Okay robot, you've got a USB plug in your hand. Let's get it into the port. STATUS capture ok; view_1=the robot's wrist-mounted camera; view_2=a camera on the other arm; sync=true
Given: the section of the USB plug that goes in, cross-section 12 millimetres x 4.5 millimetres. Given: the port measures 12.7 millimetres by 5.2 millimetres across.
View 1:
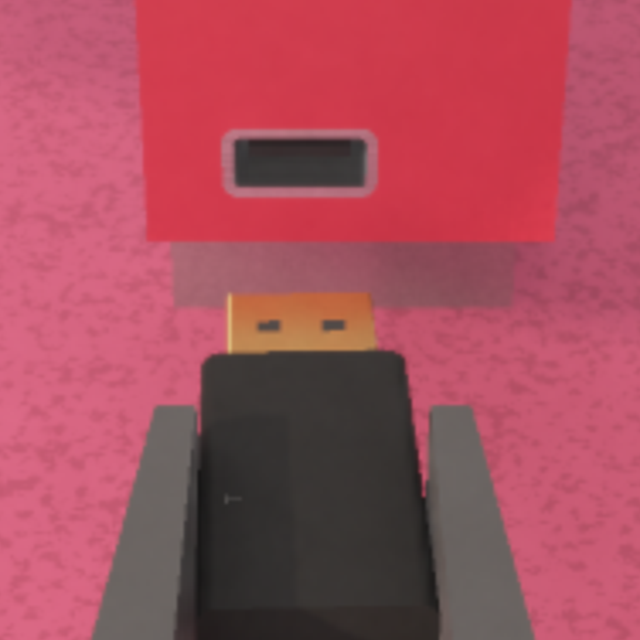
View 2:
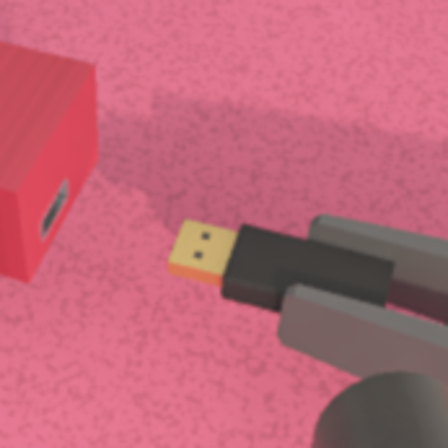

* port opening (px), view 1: (299, 163)
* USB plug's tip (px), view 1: (299, 315)
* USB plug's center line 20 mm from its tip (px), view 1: (306, 445)
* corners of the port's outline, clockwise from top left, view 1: (232, 138), (367, 138), (366, 187), (233, 187)
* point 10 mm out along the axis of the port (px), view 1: (299, 214)
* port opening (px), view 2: (54, 209)
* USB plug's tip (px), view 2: (175, 245)
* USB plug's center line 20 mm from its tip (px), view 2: (267, 269)
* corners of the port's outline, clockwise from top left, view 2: (65, 181), (66, 196), (43, 238), (41, 223)
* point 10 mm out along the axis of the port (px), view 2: (97, 222)
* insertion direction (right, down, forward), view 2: [-0.94, -0.30, 0.17]
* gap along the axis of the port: 28 mm
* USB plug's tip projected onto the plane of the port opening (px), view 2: (54, 208)
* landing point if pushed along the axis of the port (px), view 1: (300, 162)
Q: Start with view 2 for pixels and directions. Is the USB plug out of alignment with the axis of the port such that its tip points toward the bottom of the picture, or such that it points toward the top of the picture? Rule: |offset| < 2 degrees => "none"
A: down
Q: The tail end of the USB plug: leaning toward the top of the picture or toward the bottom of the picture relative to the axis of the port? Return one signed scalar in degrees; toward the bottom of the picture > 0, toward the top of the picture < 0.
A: -3
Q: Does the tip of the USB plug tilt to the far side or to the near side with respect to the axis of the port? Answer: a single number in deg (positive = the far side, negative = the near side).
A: 0
